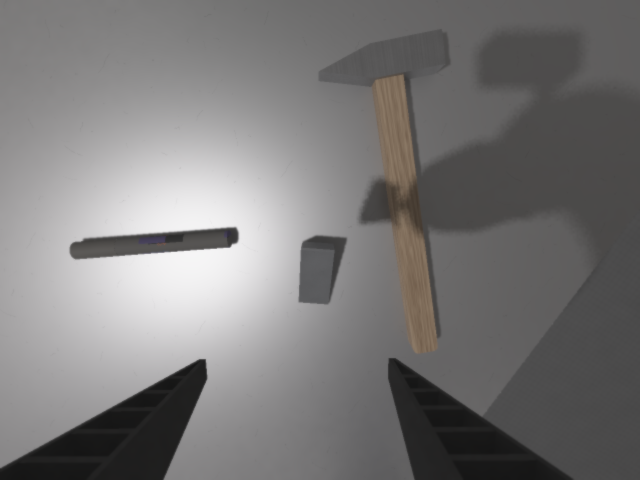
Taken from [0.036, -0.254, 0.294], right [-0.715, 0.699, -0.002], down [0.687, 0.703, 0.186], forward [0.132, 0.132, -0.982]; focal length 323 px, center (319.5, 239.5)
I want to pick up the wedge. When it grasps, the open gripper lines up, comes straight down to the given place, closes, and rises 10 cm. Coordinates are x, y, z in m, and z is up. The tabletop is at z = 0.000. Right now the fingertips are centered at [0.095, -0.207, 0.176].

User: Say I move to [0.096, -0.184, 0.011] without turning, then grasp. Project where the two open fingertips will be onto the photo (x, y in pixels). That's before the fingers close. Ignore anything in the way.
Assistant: [286, 281] and [366, 280]

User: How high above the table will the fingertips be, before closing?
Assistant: 0.011 m

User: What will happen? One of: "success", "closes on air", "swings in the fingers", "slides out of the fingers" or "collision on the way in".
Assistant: success

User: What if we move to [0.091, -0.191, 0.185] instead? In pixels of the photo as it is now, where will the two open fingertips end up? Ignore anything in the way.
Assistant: [235, 403] and [428, 402]

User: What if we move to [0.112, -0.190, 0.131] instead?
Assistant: [236, 361] and [368, 360]
